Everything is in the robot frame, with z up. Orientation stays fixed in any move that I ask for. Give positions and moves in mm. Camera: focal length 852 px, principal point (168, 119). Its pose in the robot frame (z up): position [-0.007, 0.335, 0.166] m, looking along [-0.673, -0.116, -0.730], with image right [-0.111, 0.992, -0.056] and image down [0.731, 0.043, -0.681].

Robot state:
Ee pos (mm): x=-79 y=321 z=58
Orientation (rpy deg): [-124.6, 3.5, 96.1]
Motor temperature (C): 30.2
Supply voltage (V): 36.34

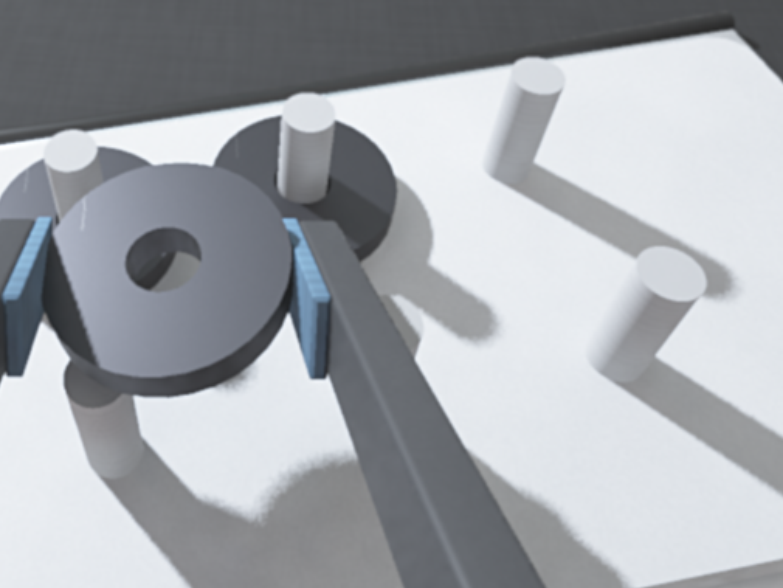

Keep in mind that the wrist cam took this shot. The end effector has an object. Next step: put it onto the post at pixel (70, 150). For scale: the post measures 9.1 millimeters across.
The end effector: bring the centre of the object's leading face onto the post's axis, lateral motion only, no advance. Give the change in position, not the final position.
x=-27 y=-20 z=0
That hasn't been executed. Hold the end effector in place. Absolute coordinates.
x=-79 y=321 z=58
